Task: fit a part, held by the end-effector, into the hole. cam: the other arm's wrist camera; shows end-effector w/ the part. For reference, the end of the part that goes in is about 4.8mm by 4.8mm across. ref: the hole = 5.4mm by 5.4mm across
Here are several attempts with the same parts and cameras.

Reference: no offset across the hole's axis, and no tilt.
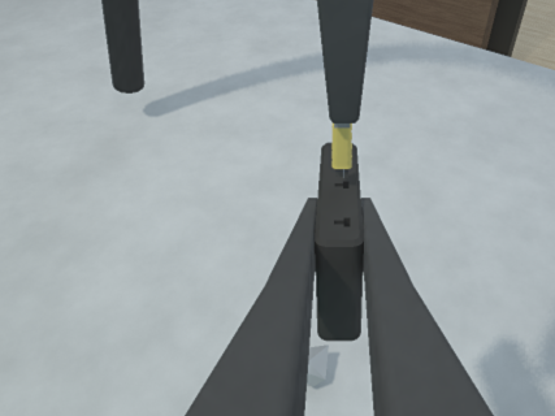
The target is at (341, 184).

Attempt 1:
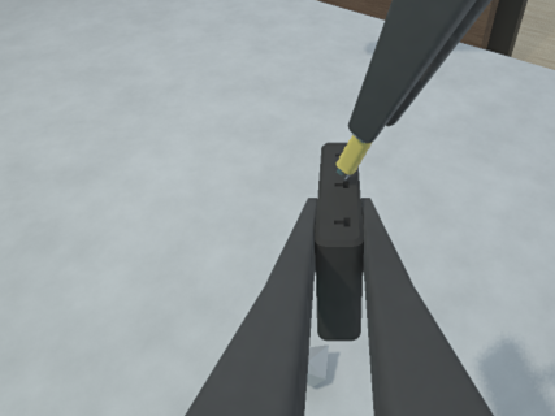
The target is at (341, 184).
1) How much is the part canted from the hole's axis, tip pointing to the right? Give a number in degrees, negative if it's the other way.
-22.1
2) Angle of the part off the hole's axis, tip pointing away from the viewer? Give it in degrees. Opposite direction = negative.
14.2
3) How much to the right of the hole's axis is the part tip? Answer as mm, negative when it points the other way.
0
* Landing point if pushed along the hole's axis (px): (341, 182)

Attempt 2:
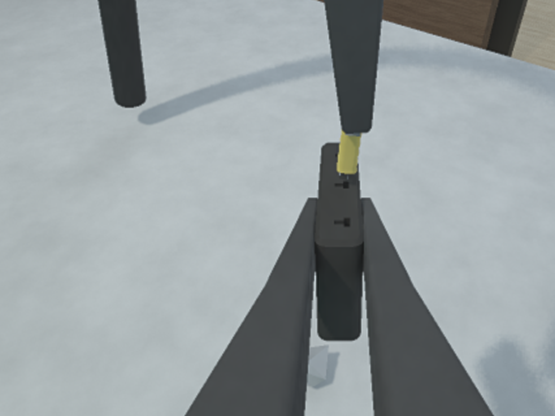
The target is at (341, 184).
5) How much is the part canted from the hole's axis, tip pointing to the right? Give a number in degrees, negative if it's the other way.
-5.8
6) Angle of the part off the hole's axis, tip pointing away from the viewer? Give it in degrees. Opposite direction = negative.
5.3
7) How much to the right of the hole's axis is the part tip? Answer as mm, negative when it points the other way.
1
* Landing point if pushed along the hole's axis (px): (345, 183)

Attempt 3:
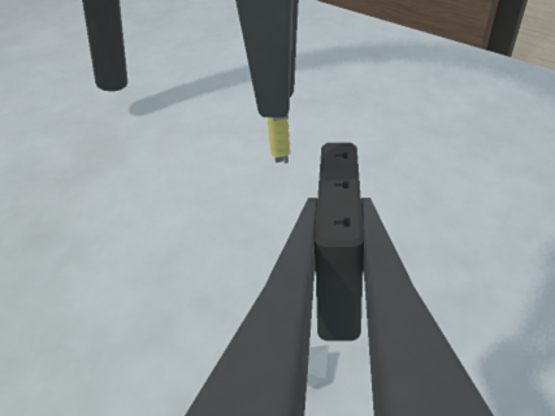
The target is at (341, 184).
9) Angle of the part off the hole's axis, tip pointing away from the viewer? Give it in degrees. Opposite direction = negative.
9.4
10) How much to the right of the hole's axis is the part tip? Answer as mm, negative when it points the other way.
-23
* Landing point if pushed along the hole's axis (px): (282, 177)

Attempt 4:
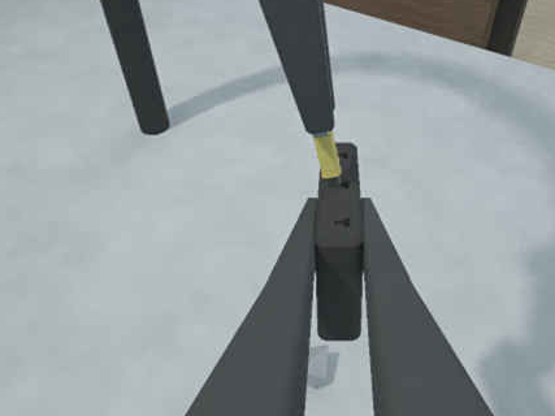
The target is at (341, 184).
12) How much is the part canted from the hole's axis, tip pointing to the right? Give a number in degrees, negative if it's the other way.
10.8
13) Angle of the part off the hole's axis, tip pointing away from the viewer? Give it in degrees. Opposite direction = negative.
-1.3
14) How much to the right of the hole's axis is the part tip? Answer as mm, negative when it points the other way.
-3
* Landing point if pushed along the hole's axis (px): (333, 184)
